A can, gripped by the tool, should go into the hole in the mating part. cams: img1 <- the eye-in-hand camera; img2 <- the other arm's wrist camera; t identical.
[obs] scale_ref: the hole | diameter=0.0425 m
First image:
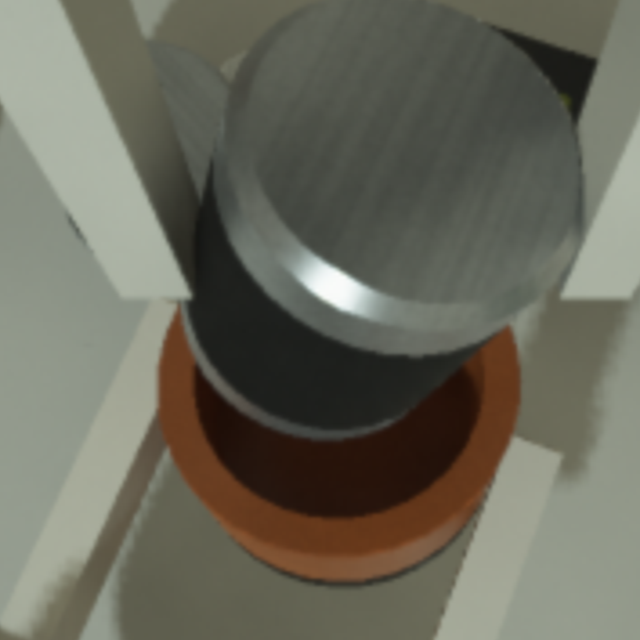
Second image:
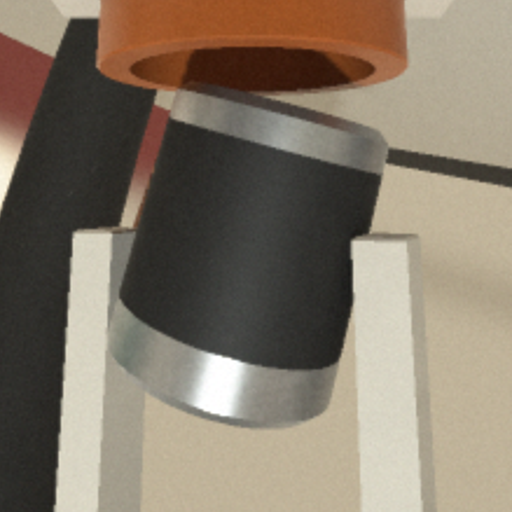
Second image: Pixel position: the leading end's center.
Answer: [284, 106]
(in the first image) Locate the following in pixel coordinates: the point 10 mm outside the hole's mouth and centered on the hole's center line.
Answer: [336, 349]
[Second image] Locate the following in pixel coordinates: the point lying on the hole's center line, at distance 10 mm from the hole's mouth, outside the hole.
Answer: [252, 131]
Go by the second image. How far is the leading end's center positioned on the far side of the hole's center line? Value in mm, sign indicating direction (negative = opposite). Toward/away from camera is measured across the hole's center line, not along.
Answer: 6
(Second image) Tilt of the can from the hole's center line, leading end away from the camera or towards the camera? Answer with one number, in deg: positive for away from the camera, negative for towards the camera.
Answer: -5
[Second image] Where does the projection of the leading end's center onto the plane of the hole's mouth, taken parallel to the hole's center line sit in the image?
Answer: [283, 79]
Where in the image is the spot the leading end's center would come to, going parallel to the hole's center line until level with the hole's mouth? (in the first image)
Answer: [319, 321]
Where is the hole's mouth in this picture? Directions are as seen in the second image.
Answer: [252, 73]
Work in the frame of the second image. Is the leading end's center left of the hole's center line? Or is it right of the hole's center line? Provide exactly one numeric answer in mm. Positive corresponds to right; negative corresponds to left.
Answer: 6
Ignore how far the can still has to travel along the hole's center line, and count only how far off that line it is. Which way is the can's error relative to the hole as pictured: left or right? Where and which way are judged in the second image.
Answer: Right
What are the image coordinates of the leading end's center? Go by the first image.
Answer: [318, 309]
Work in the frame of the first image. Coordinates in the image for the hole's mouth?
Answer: [339, 373]
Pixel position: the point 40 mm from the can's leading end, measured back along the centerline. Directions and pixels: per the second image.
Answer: [226, 330]
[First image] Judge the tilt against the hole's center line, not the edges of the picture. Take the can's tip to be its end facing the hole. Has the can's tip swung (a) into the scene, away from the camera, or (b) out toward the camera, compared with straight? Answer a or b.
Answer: a
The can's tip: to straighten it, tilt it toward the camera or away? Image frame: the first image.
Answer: Toward, by 3°.
